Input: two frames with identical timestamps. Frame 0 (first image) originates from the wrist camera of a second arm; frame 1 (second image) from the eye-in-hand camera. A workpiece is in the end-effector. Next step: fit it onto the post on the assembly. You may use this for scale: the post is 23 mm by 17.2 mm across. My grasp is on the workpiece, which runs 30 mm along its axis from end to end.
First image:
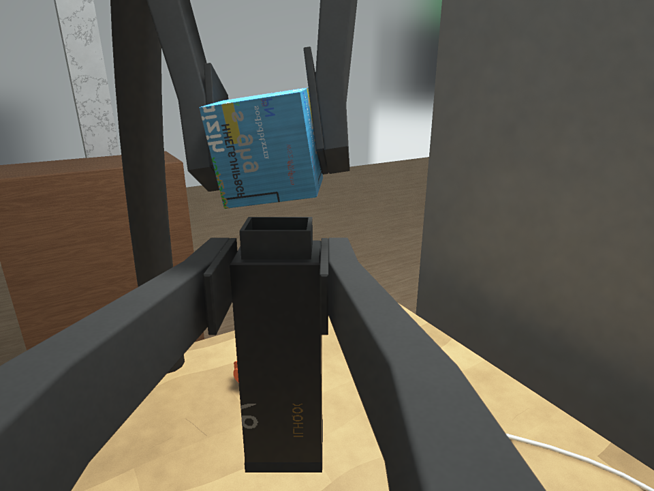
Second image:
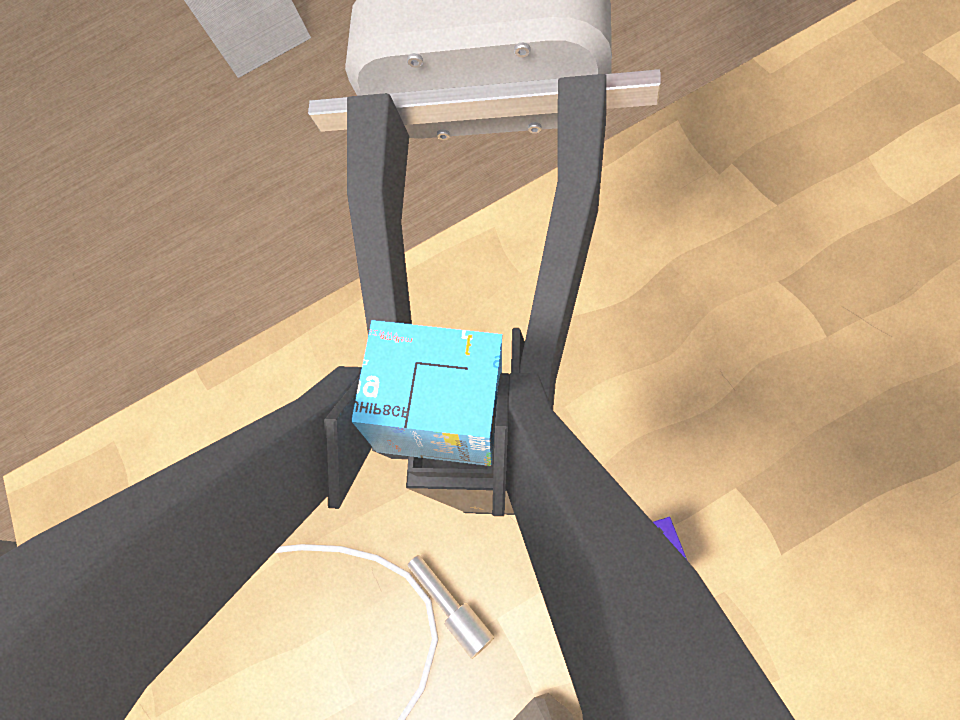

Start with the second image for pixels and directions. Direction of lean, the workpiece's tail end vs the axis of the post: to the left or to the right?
Right

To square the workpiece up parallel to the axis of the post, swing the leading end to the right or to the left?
Right

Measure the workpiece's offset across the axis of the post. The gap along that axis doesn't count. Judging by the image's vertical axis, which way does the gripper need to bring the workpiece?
Down

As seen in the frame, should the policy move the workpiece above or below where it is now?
Below

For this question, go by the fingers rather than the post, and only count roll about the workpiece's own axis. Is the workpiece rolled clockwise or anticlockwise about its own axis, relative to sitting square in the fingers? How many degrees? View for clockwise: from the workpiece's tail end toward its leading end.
Clockwise, 4°

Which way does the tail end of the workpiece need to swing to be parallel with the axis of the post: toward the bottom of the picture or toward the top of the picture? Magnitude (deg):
Down, 2°

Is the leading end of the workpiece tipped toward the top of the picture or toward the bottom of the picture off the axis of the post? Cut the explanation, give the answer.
Down

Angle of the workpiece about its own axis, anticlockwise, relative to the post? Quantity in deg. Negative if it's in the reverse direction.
-4
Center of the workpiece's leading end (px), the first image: (276, 193)
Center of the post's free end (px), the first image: (277, 223)
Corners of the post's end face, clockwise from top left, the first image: (248, 216), (312, 216), (310, 230), (239, 230)
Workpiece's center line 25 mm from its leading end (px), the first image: (261, 113)
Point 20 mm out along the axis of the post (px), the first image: (275, 164)
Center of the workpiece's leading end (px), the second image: (440, 414)
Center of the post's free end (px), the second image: (451, 440)
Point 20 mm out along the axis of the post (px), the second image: (433, 424)
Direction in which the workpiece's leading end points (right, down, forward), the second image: [0.03, 0.35, 0.94]
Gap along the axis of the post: 11.5 mm
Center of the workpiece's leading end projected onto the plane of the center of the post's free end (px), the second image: (450, 424)
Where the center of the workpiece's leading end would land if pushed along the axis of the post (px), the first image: (278, 227)
